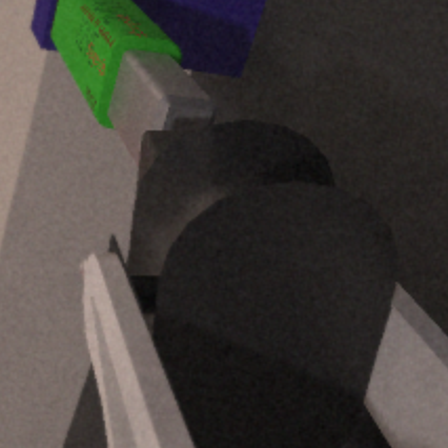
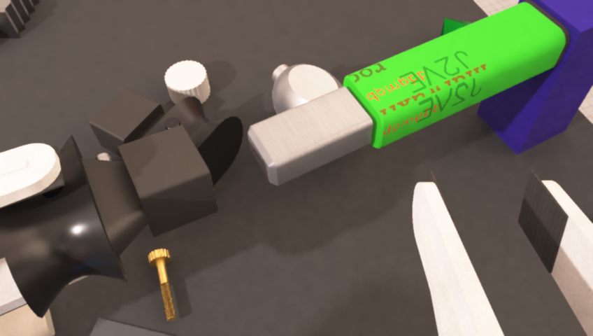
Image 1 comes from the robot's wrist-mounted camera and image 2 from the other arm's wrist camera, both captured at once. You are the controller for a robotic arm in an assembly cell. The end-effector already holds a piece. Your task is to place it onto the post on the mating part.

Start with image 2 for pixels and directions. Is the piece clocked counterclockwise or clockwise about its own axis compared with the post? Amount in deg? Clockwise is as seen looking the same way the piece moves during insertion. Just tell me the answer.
9° counterclockwise
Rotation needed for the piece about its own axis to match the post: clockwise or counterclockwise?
clockwise
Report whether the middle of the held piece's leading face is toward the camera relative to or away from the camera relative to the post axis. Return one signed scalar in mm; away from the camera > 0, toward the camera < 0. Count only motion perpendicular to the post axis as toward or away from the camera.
-2
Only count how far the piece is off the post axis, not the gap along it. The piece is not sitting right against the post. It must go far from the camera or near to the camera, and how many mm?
Far from the camera, by 2 mm.
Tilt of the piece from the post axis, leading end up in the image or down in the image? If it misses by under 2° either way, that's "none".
down
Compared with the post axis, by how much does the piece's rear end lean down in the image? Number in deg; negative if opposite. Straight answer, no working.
-3
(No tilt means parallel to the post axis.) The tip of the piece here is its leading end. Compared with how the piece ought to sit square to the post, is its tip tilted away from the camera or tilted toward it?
Away from the camera
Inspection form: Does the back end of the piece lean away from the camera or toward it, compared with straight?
The back end leans 4° toward the camera.
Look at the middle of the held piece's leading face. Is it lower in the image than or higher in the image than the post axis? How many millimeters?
5 mm higher
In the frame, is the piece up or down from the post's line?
It's up from the line in the frame.
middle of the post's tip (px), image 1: (180, 142)
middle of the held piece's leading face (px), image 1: (183, 188)
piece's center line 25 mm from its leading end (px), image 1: (209, 241)
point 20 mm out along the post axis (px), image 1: (206, 175)
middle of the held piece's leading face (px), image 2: (200, 167)
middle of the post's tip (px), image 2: (259, 158)
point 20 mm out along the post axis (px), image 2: (208, 180)
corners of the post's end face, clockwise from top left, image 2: (247, 132), (268, 166), (270, 183), (250, 150)
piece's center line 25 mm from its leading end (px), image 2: (130, 193)
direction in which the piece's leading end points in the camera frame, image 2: [0.88, -0.35, 0.31]
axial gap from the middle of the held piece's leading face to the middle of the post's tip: 21 mm
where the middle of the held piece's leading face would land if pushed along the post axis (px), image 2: (253, 144)
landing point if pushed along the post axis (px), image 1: (159, 153)
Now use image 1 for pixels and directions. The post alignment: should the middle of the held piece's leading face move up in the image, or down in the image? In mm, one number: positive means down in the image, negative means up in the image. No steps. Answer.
-3
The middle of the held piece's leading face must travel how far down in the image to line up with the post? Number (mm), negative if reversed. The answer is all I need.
-3
